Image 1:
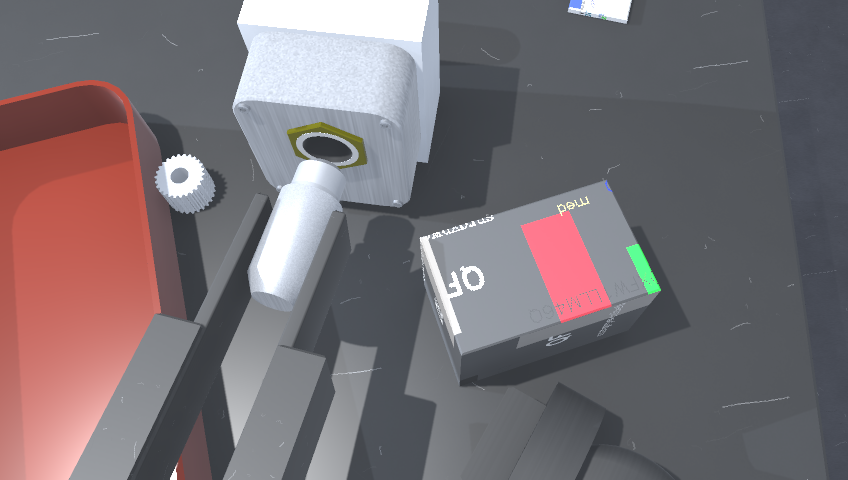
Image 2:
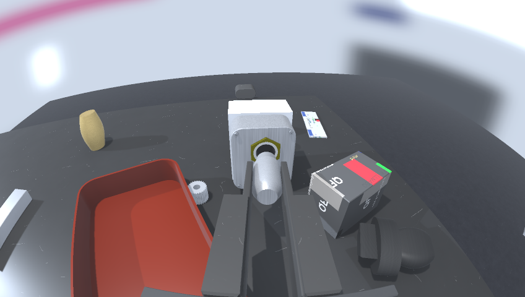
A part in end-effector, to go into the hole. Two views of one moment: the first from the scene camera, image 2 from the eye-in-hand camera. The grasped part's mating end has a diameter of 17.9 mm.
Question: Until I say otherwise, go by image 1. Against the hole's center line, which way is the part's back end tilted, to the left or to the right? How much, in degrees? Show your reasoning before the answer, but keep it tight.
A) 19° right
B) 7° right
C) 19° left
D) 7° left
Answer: Leading end at (324, 168)
50 mm back along its center line: (275, 293)
If it were straight, that would be at (293, 300)
The difference has a component of 18.7 px to the left
At about 3.08 px/mm, that's 18.7 / 3.08 = 6.1 mm
Its back end leans asin(6.1 / 50) = 7° that way, so its leading end points to the right
=> D
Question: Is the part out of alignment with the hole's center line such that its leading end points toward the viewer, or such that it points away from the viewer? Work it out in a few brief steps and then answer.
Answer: Leading end at (324, 168)
50 mm back along its center line: (275, 293)
If it were straight, that would be at (293, 300)
The difference has a component of 1.4 px toward the viewer
At about 0.85 px/mm, that's 1.4 / 0.85 = 1.6 mm
Its back end leans asin(1.6 / 50) = 2° that way, so its leading end points away from the viewer
=> Away
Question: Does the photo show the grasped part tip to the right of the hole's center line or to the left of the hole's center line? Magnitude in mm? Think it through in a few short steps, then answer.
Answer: Leading end at (324, 168), hole at (327, 149)
Gap along the axis ≈ 6.3 mm
Pushed straight in, it lands at (328, 153)
Its miss has a component of 1.6 px to the right
Scale that way ≈ 2.81 px/mm
Offset = 1.6 / 2.81 = 0.6 mm
=> Right, 0.6 mm
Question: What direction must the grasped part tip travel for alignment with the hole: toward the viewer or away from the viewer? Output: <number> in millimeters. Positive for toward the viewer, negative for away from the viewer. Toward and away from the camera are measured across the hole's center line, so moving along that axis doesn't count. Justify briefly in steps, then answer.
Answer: Image 1: leading end at (324, 168), hole at (327, 149)
Image 2: leading end at (266, 159), hole at (265, 152)
Let g be the gap along the axis, d the offset away from image 1's camera, and s the offset to the right in image 1
s ≈ 0.6 mm
In image 1 it looks 6.8 mm out along the axis: 0.88 g + 0.47 d = 6.8
In image 2 it looks -0.7 mm across the axis (right is positive): -0.46 d + 0.89 s = -0.7
Solving: g = 6.3 mm, d = 2.7 mm
=> +2.7
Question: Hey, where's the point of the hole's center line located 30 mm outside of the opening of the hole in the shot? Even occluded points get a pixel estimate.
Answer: (309, 225)
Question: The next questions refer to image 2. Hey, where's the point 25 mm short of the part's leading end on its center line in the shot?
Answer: (266, 174)
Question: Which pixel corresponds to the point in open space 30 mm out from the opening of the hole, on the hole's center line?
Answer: (270, 172)
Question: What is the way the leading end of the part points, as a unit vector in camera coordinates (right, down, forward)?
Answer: [0.00, -0.47, 0.88]
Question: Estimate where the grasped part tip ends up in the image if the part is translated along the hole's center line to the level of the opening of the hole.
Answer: (265, 155)
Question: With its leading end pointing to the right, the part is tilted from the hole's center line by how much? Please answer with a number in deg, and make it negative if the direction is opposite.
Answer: +5
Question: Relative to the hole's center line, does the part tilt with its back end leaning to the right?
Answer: No
